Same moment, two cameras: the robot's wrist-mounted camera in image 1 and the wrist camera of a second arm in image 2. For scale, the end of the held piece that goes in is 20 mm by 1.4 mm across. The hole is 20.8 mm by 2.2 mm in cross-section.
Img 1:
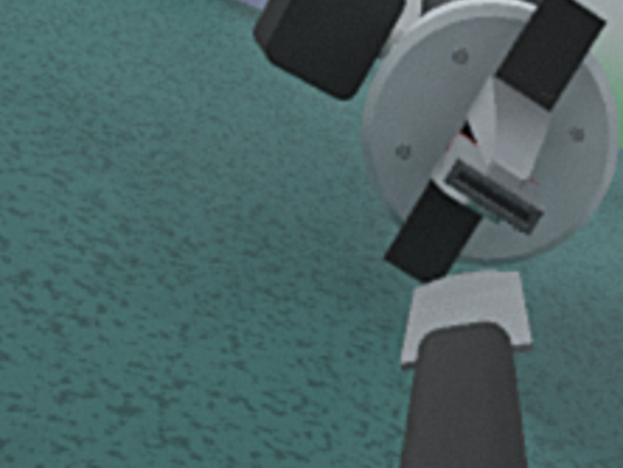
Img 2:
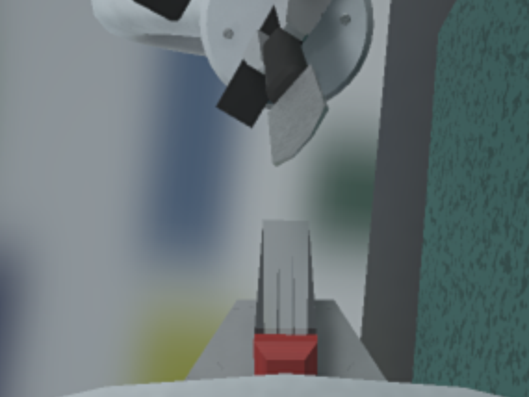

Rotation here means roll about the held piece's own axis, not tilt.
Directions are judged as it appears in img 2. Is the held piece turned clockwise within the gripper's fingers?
Yes
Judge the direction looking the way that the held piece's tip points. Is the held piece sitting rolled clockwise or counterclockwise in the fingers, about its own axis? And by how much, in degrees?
Counterclockwise, 11°
